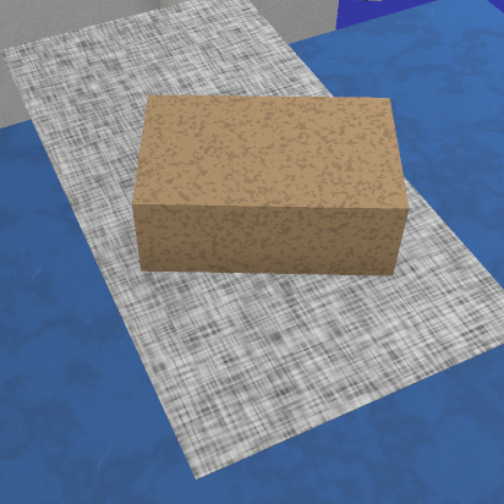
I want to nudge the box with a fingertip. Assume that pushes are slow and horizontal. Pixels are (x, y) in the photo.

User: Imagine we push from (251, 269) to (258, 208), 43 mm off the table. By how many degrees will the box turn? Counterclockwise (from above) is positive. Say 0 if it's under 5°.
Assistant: 0
